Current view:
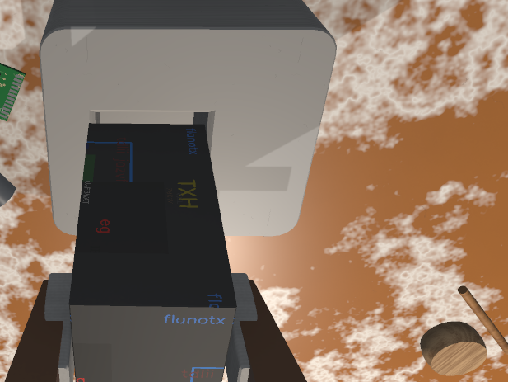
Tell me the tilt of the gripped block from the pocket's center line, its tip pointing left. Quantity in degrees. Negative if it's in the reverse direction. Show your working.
Tip at (145, 168)
50 mm back along its center line: (147, 279)
If it were straight, that would be at (151, 269)
The difference has a component of 3.8 px left
At about 3.59 px/mm, that's 3.8 / 3.59 = 1.1 mm
Its tail end leans asin(1.1 / 50) = 1° that way, so its tip points right
Answer: -1
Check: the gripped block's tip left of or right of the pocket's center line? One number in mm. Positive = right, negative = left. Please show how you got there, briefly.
Tip at (145, 168), pocket at (150, 162)
Gap along the axis ≈ 17.4 mm
Pushed straight in, it lands at (143, 142)
Its miss has a component of 5.4 px left
Scale that way ≈ 2.64 px/mm
Offset = 5.4 / 2.64 = 2.0 mm
Answer: -2.0
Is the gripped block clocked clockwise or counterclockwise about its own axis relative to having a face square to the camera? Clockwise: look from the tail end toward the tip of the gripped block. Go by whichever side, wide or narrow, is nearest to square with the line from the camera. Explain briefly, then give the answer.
Across its tip, its midline runs from (90, 168) to (199, 169)
Square to the camera, that would run from (90, 170) to (199, 167)
So it's rolled about 3° clockwise
Answer: Clockwise
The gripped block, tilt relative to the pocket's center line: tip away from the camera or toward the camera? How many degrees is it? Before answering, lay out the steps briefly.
Tip at (145, 168)
50 mm back along its center line: (147, 279)
If it were straight, that would be at (151, 269)
The difference has a component of 9.3 px away from the camera
At about 2.61 px/mm, that's 9.3 / 2.61 = 3.6 mm
Its tail end leans asin(3.6 / 50) = 4° that way, so its tip points toward the camera
Answer: Toward, 4 deg
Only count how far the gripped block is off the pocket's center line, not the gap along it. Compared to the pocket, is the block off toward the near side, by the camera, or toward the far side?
Toward the near side, 9.1 mm.
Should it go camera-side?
No.
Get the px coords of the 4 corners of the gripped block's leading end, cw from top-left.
(88, 122), (204, 123), (195, 209), (92, 208)
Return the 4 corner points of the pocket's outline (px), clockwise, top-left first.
(94, 114), (209, 114), (200, 205), (97, 205)
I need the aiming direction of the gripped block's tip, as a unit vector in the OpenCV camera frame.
[0.02, -0.62, 0.79]
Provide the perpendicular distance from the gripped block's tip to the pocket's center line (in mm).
9.3 mm
